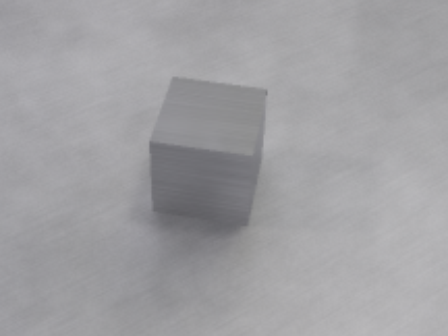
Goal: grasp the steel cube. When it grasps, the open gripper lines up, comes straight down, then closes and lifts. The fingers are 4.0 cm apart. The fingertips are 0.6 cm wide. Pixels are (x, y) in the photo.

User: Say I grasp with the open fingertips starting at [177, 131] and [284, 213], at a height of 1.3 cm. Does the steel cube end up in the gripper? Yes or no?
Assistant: No
